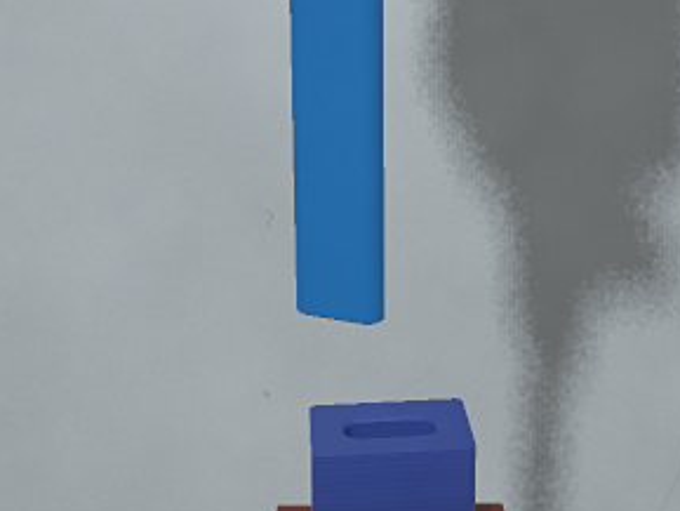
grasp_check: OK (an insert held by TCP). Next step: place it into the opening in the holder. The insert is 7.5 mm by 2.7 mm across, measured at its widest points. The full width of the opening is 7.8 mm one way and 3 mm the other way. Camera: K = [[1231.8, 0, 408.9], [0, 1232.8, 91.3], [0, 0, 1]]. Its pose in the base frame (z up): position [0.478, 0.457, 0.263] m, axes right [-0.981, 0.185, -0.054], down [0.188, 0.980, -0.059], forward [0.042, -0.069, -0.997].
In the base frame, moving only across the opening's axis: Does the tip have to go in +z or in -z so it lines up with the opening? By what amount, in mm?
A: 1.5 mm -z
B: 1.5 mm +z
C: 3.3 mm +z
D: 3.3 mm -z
D
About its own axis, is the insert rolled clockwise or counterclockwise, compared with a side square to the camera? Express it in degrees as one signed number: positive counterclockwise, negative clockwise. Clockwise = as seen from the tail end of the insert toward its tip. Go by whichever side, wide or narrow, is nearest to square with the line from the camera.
-26.0
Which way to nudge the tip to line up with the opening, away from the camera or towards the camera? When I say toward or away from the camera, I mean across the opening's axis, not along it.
Away
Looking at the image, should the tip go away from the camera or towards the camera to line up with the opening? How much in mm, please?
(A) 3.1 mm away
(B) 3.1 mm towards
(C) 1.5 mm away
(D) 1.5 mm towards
A
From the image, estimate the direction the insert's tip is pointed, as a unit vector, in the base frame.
[0.19, 0.94, -0.27]
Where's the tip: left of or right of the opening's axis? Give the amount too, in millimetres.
Left, 4.0 mm
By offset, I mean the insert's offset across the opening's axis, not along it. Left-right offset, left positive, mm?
4.0 mm
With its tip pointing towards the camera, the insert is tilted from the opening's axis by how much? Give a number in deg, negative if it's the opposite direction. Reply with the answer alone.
1.3
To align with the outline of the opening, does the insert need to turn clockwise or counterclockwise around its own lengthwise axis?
Counterclockwise
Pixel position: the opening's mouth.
(390, 426)
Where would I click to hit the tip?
(340, 314)
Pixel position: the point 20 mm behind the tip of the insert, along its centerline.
(336, 69)
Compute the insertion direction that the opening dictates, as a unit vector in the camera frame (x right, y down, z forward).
[0.00, 0.97, 0.24]
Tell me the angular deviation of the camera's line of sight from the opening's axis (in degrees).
61.0°
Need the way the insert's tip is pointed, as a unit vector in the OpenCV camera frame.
[0.00, 0.98, 0.22]
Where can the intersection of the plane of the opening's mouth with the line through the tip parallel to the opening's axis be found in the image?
(342, 446)
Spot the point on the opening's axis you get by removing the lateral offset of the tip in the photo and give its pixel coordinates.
(390, 298)
